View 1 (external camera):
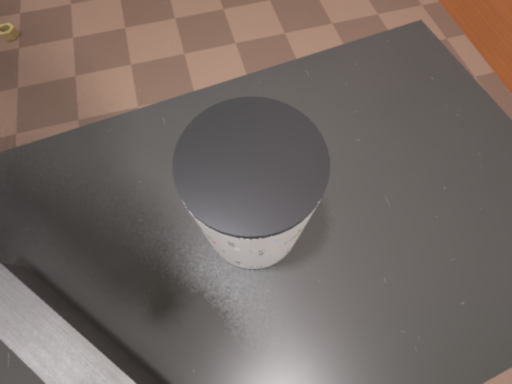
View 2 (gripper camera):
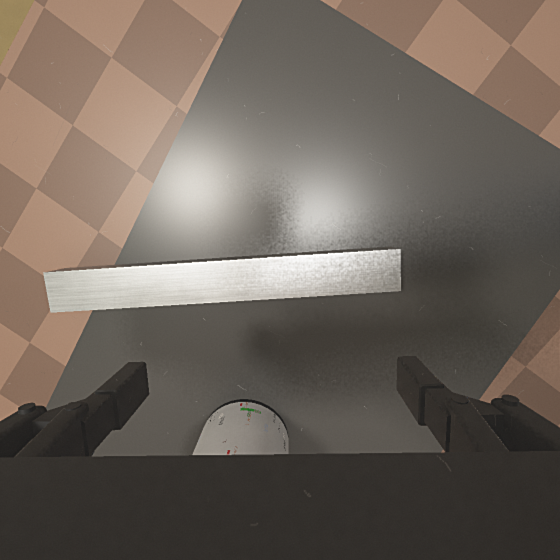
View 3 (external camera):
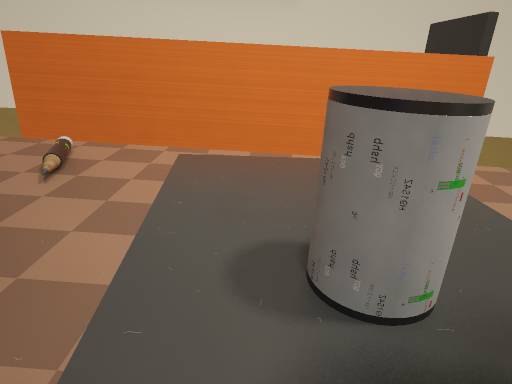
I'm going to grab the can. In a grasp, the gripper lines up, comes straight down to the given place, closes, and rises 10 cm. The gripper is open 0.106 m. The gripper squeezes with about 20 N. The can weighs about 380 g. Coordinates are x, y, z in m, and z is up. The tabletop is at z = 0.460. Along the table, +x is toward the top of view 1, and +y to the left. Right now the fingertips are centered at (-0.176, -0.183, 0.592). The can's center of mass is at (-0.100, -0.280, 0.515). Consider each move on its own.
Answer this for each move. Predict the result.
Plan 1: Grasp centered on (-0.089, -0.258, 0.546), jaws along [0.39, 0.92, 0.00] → A finger hits the can on the way in.
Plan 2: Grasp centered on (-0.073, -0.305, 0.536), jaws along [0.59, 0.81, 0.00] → It slips out as the fingers close.
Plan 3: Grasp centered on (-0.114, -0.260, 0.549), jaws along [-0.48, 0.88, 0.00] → A finger hits the can on the way in.
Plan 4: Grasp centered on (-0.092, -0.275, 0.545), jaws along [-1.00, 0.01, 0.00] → It's held firmly, and lifts cleanly.
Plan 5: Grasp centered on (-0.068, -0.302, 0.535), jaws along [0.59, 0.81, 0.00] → It slips out as the fingers close.
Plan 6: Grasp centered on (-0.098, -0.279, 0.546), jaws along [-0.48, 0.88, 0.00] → It's held firmly, and lifts cleanly.
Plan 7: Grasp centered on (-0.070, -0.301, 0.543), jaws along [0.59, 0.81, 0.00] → It slips out as the fingers close.
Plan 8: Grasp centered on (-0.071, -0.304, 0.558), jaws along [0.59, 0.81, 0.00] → It slips out as the fingers close.
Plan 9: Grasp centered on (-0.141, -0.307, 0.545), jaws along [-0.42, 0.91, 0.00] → The fingers miss it, and close on air.
